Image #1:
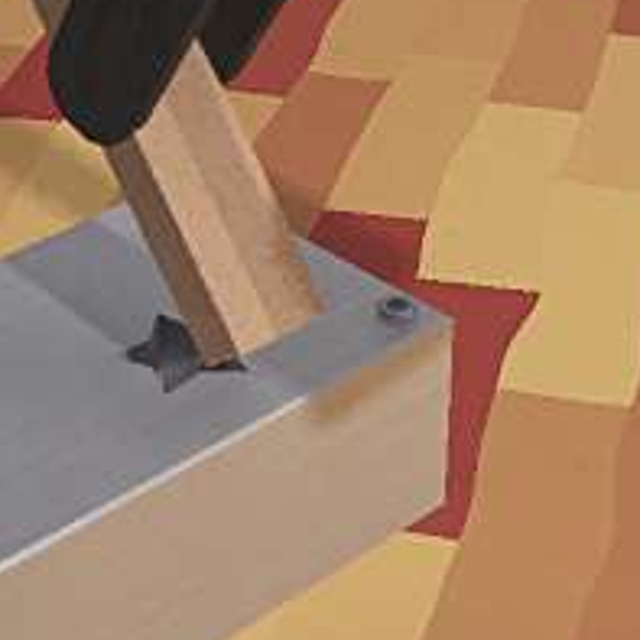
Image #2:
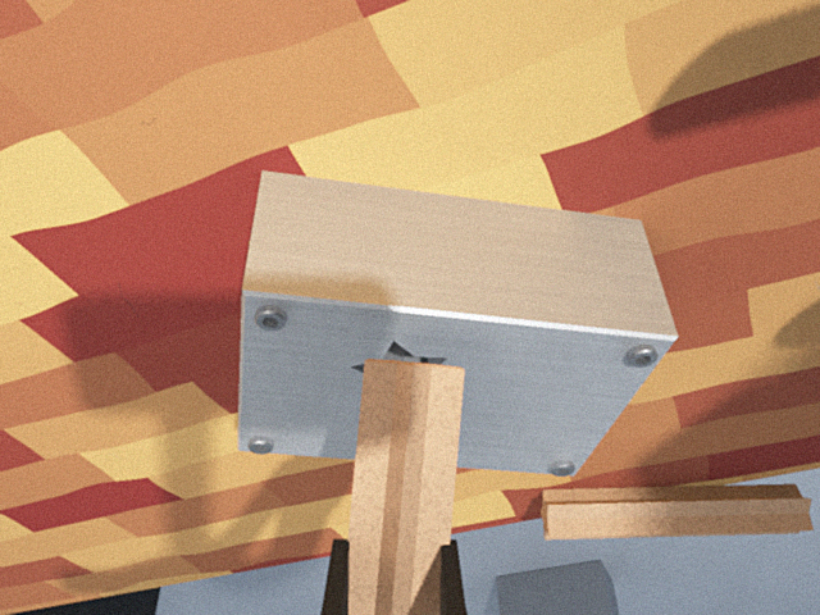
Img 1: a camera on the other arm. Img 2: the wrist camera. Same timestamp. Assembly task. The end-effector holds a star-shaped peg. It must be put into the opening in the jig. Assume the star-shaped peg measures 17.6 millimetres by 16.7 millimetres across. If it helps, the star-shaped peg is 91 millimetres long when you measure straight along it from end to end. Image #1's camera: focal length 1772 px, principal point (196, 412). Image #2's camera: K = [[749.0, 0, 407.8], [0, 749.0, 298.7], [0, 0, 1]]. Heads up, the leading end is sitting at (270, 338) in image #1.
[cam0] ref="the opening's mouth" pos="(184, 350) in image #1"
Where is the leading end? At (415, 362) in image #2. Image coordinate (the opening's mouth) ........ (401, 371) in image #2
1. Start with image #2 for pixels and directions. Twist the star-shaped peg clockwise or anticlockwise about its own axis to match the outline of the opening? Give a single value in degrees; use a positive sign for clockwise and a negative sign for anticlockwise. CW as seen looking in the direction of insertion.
-7

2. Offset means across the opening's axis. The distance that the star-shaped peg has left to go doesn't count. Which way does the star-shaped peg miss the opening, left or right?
right

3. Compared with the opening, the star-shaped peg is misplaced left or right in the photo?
Right

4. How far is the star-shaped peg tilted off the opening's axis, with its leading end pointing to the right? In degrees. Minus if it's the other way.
6

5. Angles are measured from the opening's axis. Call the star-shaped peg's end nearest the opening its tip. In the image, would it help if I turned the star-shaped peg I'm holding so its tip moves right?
No

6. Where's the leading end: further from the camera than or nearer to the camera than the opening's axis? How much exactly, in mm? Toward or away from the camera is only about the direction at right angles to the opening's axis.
nearer, 16.9 mm

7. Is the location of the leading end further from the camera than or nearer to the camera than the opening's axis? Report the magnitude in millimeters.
nearer, 16.9 mm

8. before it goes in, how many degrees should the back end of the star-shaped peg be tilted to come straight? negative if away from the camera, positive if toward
+37°

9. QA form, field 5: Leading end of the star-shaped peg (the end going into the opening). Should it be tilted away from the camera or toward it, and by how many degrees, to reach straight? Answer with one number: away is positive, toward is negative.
37°
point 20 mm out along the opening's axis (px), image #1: (177, 223)
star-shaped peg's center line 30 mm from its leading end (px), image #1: (169, 123)
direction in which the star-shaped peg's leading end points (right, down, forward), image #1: [0.43, 0.90, 0.09]
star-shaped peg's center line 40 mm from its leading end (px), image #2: (394, 591)
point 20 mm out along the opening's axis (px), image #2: (402, 459)
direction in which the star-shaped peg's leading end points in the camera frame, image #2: [0.09, -0.99, 0.07]
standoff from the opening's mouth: 10.0 mm
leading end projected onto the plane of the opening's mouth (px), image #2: (413, 319)
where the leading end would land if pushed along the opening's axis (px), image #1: (272, 401)
